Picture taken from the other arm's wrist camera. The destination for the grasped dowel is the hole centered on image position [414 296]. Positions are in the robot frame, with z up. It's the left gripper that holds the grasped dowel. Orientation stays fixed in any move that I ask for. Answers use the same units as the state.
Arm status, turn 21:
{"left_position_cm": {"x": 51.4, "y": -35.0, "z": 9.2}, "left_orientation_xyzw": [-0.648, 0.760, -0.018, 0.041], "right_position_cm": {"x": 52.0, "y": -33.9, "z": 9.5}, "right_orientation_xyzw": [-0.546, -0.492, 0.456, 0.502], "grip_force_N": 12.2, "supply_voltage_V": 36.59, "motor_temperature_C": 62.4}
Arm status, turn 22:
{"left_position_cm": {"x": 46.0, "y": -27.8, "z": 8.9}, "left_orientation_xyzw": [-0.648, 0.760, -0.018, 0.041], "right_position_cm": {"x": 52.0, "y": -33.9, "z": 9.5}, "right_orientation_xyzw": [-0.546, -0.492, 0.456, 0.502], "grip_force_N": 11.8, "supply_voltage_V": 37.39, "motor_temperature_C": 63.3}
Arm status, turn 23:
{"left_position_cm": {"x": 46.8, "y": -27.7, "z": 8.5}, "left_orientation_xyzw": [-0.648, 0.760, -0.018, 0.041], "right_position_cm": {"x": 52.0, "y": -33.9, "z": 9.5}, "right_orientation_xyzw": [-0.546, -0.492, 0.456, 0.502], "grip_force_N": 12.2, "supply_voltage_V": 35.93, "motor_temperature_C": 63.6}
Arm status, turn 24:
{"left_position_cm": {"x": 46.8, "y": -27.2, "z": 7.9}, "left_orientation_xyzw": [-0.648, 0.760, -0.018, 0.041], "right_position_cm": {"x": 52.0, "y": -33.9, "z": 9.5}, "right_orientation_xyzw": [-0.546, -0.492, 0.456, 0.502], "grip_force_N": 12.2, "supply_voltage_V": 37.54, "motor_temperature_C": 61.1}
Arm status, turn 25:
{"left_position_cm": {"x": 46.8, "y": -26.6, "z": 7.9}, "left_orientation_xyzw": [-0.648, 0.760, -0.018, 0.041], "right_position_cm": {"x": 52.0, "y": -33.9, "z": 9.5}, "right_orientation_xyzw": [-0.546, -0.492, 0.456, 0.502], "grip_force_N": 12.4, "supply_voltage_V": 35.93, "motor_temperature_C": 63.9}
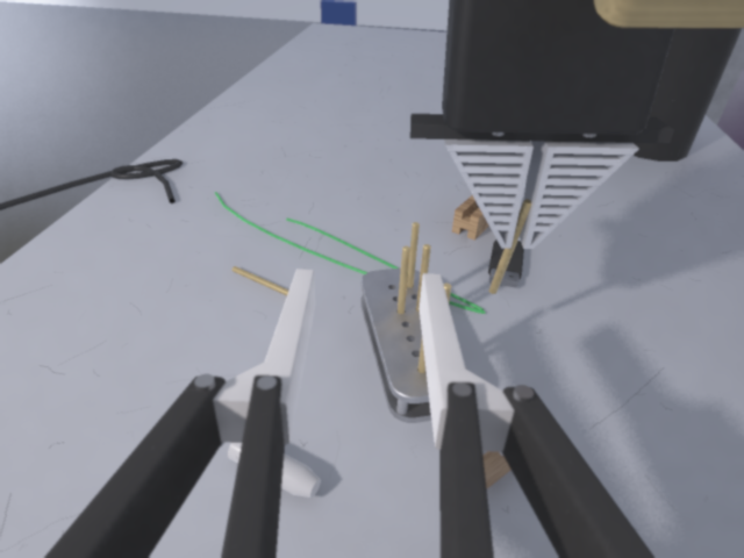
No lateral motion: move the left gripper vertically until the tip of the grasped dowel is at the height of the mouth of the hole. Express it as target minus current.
{"x": 0.0, "y": 0.0, "z": -2.5}

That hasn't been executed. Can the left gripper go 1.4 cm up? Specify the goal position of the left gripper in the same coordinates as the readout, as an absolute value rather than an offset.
{"x": 46.8, "y": -26.6, "z": 9.3}

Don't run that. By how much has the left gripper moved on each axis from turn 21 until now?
{"x": -4.6, "y": 8.4, "z": -1.3}
